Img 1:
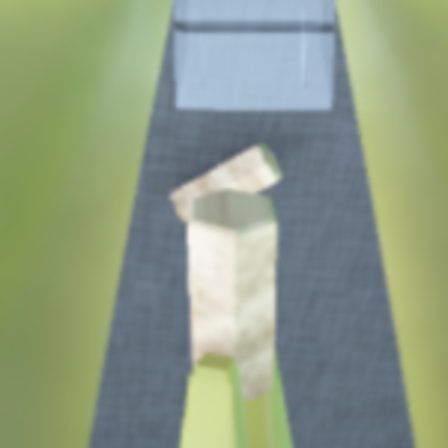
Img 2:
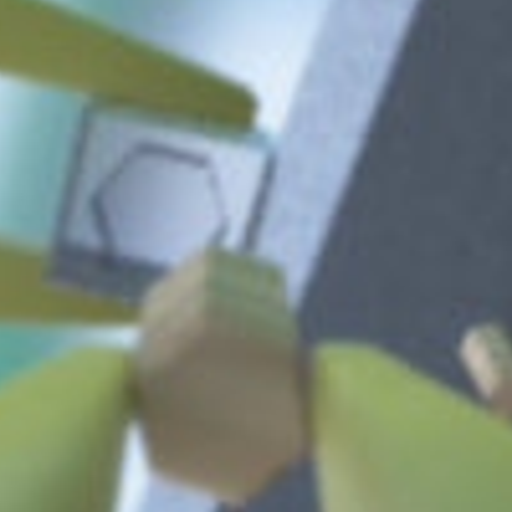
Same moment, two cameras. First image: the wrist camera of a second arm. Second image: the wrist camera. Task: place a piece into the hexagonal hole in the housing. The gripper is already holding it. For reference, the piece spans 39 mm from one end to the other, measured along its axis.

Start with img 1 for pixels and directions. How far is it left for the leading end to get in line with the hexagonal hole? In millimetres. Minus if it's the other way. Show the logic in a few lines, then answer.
Leading end at (231, 208), hexagonal hole at (254, 78)
Gap along the axis ≈ 28.0 mm
Pushed straight in, it lands at (230, 57)
Its miss has a component of 23.6 px left
Scale that way ≈ 6.38 px/mm
Offset = 23.6 / 6.38 = 3.7 mm
Answer: -3.7

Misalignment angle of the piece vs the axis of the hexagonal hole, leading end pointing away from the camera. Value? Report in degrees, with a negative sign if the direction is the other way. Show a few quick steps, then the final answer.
Leading end at (231, 208)
30 mm back along its center line: (231, 345)
If it were straight, that would be at (231, 345)
The difference has a component of 0.0 px away from the camera
At about 3.21 px/mm, that's 0.0 / 3.21 = 0.0 mm
Its rear end leans asin(0.0 / 30) = 0° that way
Answer: 0

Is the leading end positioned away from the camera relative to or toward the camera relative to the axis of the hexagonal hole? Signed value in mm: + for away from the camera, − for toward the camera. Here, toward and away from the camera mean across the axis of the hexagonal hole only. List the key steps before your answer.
Leading end at (231, 208), hexagonal hole at (254, 78)
Gap along the axis ≈ 28.0 mm
Pushed straight in, it lands at (230, 57)
Its miss has a component of 21.3 px away from the camera
Scale that way ≈ 2.34 px/mm
Offset = 21.3 / 2.34 = 9.1 mm
Answer: +9.1

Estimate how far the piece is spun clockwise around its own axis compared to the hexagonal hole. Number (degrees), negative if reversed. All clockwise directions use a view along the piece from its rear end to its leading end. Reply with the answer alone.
+5
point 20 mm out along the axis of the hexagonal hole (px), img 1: (253, 193)
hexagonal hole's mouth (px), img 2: (158, 219)
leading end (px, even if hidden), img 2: (223, 315)
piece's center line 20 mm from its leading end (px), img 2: (222, 361)
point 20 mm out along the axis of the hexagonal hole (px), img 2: (151, 247)
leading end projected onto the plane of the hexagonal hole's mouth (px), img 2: (223, 266)
